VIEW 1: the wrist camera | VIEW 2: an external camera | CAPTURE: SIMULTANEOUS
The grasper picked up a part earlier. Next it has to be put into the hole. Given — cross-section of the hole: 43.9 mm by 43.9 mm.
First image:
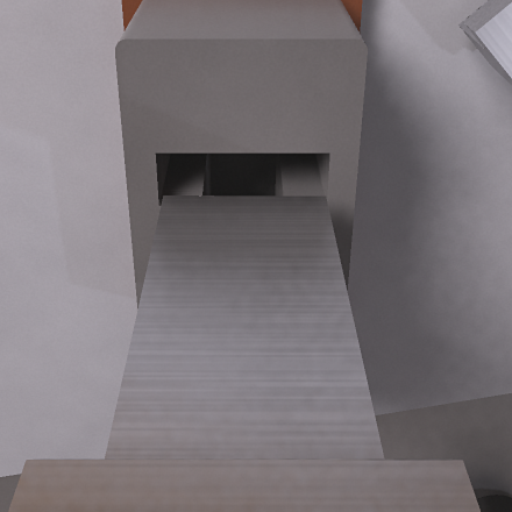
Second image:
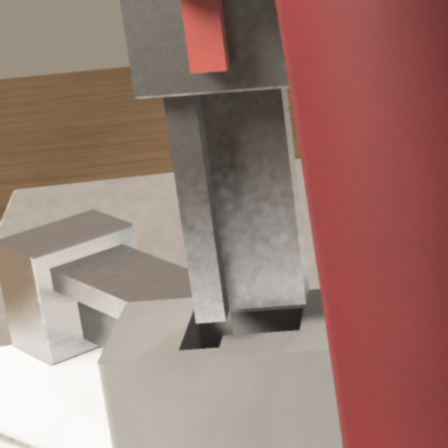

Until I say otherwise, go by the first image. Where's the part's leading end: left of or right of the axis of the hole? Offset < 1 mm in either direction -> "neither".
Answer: neither
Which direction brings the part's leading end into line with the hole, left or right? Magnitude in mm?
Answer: 0.5 mm left
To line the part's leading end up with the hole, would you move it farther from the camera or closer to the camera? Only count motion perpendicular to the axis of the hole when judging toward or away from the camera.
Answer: closer
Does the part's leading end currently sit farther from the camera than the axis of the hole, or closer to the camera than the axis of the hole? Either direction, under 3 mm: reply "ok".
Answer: farther
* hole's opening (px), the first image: [242, 228]
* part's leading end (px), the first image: [244, 264]
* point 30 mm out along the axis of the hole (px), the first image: [242, 294]
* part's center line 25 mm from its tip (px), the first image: [244, 324]
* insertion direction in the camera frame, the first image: [0.00, -0.47, 0.88]
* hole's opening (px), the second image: [244, 322]
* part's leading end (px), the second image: [255, 298]
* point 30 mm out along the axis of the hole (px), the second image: [235, 249]
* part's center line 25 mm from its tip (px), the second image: [247, 237]
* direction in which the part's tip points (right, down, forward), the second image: [0.08, 0.93, 0.36]
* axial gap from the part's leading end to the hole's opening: 9.3 mm
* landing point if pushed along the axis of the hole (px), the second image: [258, 321]
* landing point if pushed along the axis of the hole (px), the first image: [244, 245]
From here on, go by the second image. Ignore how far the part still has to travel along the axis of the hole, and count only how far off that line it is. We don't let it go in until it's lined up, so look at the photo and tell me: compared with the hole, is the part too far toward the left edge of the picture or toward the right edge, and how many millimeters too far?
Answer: Toward the right edge, 5.3 mm
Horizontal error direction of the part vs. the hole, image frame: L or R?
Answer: R
